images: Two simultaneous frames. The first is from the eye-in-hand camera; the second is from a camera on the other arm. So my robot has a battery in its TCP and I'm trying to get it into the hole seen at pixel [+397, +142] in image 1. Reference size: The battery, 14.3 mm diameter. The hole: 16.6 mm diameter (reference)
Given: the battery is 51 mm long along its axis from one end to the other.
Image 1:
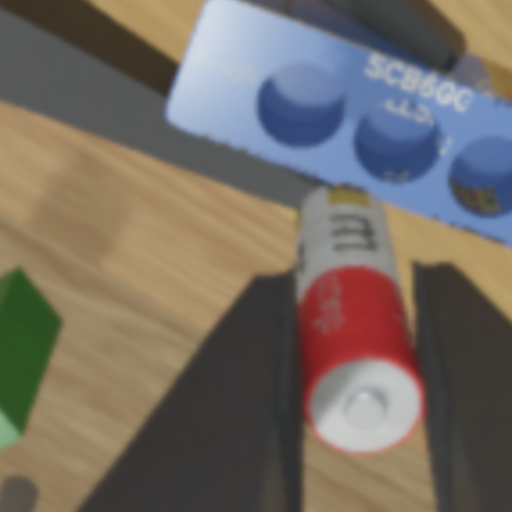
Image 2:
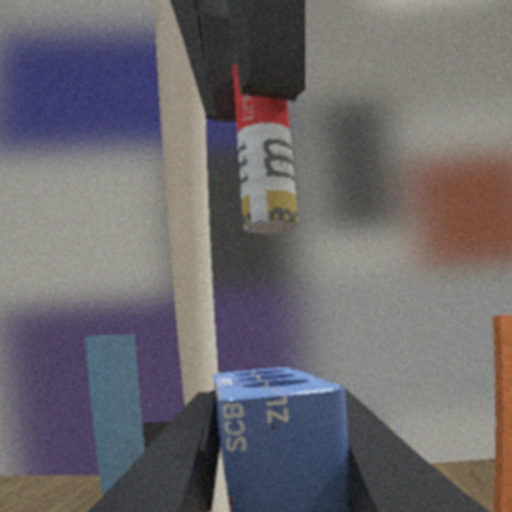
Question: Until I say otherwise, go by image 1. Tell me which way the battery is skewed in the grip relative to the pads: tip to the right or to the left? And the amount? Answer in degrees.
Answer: left, 2°

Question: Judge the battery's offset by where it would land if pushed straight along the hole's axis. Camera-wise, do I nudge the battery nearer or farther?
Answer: farther

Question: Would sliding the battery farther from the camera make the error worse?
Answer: No

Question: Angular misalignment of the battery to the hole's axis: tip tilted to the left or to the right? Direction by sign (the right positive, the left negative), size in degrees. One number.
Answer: -2

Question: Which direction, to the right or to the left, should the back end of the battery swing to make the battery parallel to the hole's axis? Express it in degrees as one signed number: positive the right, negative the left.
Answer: -2

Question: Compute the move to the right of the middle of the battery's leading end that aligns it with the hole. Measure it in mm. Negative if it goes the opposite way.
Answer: 11

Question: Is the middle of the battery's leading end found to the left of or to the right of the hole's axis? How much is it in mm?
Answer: left, 11 mm
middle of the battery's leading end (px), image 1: (341,224)
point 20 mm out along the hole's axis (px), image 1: (405,182)
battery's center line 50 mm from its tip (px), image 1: (364,406)
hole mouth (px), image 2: (266,377)
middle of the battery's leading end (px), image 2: (270,227)
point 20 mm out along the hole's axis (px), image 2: (260,306)
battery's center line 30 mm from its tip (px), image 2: (263,125)
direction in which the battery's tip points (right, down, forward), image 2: [0.07, 1.00, 0.07]
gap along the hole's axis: 40 mm
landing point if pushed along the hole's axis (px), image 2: (283,379)
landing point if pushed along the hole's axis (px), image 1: (336,137)
